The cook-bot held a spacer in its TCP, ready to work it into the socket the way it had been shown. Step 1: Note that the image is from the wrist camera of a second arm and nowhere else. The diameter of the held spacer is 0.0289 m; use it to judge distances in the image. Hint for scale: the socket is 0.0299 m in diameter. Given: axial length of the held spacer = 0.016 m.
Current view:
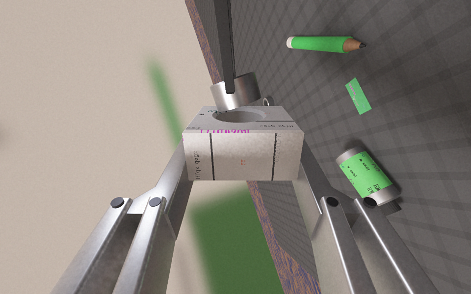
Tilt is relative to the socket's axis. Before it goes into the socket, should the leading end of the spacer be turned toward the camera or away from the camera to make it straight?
away
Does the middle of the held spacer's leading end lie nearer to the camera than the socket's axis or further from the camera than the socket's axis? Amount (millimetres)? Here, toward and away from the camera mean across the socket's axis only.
Unclear from this view: probably between 2.0 mm further and 12.0 mm further. I'd look again from closer, or from another side.
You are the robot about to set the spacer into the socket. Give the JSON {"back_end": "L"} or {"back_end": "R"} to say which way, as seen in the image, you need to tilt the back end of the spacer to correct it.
{"back_end": "R"}
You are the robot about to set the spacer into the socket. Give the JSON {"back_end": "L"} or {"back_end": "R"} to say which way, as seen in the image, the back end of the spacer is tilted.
{"back_end": "L"}
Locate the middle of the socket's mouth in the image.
(239, 114)
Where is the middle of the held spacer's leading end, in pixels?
(239, 103)
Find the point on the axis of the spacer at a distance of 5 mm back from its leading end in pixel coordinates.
(237, 96)
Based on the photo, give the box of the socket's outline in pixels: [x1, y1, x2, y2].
[215, 108, 263, 121]
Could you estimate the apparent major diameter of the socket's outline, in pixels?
48 px
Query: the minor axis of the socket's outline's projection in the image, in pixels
13 px
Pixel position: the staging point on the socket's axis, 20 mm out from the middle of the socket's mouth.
(239, 80)
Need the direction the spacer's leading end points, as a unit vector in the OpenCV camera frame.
[0.30, 0.90, 0.32]
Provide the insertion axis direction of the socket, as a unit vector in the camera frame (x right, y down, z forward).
[0.00, 0.90, 0.43]
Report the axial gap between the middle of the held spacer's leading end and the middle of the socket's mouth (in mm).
5.5 mm
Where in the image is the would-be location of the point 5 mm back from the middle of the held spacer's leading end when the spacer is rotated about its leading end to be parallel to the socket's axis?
(239, 95)
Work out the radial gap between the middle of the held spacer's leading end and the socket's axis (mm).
4.5 mm
